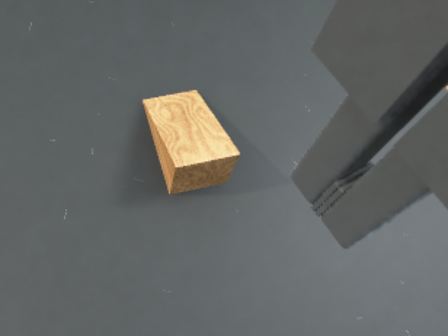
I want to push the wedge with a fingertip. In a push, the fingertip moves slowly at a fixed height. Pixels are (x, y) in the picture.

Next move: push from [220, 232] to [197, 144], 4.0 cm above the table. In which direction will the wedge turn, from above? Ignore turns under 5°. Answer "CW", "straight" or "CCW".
straight
